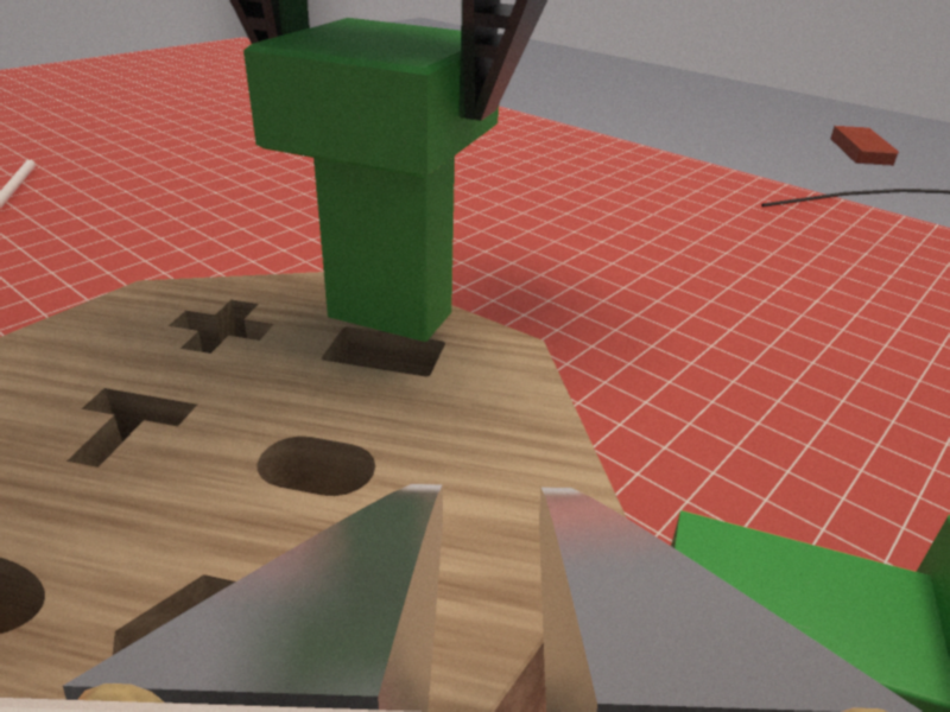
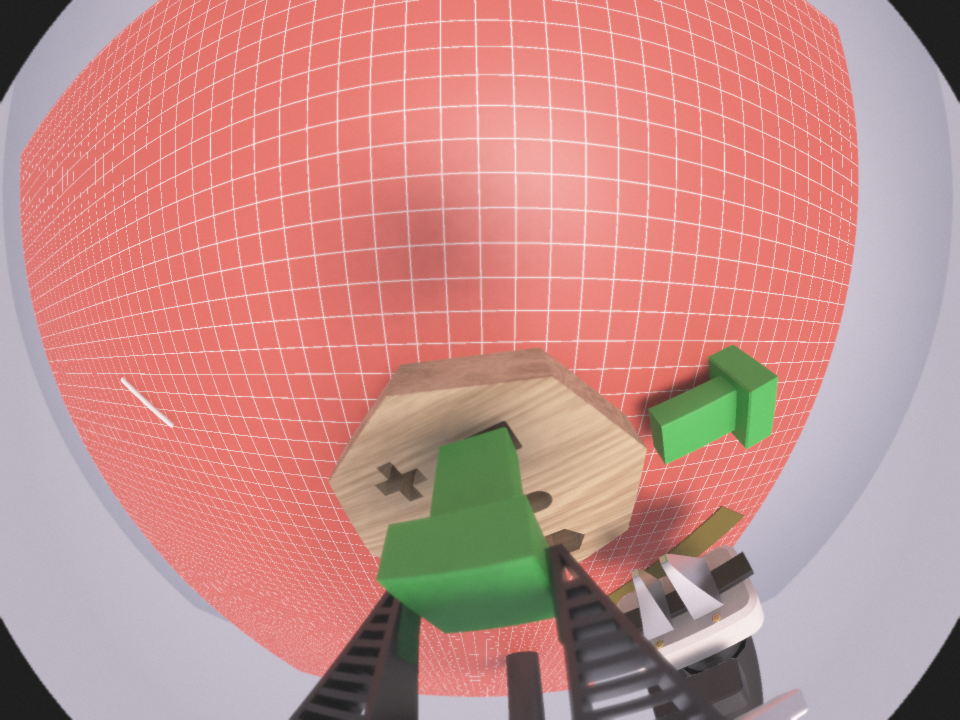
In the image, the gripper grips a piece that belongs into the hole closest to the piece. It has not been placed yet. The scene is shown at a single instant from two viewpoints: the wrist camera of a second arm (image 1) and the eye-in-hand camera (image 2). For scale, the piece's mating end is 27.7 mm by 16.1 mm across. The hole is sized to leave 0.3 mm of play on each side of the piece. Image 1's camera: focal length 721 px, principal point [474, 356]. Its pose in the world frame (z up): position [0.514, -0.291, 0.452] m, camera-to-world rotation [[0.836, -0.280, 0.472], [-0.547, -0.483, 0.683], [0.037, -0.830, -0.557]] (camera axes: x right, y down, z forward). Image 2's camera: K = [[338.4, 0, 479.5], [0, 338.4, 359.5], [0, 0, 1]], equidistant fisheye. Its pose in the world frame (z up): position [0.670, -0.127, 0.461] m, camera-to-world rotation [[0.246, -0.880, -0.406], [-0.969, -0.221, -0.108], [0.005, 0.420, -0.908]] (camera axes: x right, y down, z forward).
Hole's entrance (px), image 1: [384, 350]
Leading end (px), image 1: [390, 314]
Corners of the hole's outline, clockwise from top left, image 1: [344, 326], [446, 341], [429, 377], [319, 359]
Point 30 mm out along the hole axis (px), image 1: [380, 242]
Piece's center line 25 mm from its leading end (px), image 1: [387, 222]
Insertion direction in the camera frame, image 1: [-0.04, 0.83, 0.56]
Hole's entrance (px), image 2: [484, 447]
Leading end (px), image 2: [478, 452]
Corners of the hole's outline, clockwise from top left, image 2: [445, 447], [504, 419], [523, 447], [466, 471]
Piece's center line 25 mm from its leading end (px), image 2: [479, 499]
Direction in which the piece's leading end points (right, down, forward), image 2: [-0.01, -0.42, 0.91]
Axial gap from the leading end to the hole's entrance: 8.0 mm
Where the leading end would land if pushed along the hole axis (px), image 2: [478, 439]
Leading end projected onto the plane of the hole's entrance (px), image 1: [391, 340]
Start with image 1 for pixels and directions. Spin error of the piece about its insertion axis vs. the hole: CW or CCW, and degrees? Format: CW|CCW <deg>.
CW 9
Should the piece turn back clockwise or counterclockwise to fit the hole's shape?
counterclockwise
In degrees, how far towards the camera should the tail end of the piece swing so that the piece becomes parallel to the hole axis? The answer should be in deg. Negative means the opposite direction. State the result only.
0
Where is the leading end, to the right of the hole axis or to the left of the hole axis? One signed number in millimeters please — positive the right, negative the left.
+1.7
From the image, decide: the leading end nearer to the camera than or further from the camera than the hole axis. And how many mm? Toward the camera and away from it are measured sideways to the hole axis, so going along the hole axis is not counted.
4.6 mm further
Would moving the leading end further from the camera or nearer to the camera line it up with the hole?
Nearer
